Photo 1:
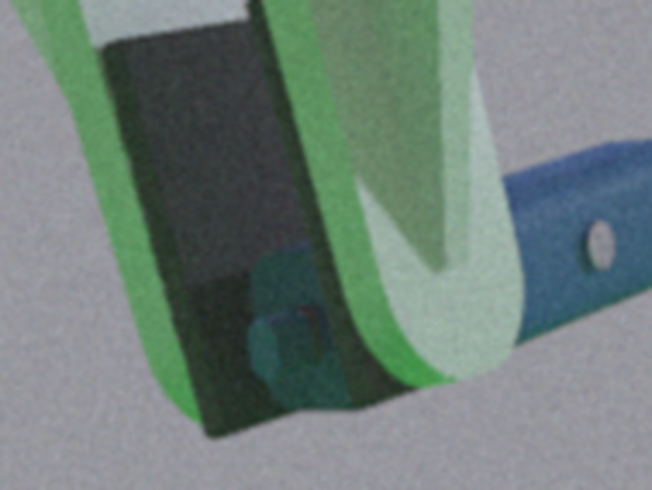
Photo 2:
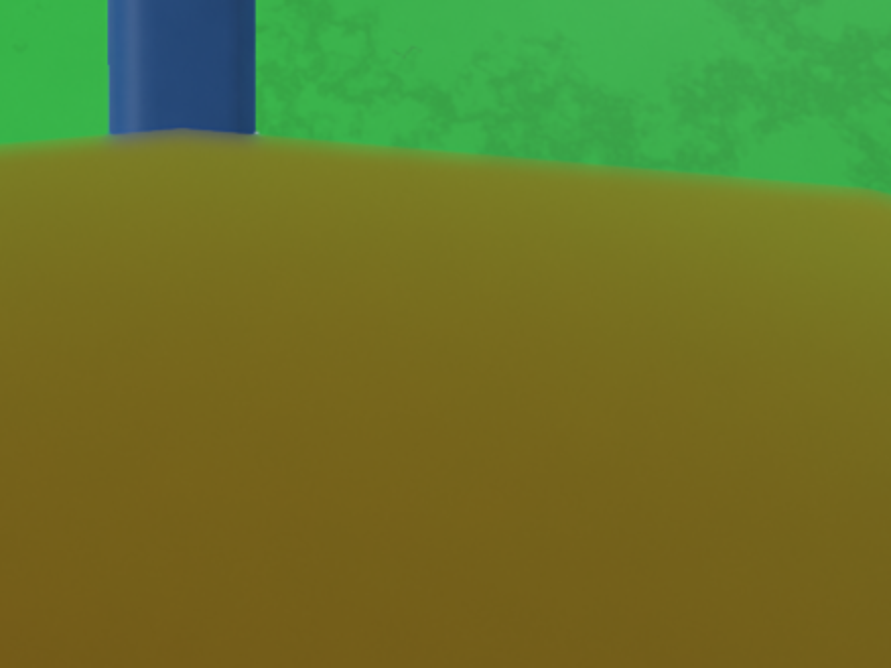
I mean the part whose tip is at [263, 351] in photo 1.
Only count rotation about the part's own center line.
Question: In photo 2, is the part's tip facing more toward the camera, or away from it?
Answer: Away
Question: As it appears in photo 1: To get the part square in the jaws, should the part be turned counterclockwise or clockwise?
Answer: Counterclockwise
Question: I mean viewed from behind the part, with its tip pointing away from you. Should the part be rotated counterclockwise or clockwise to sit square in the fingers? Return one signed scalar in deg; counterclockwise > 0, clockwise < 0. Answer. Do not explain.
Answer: -8.7
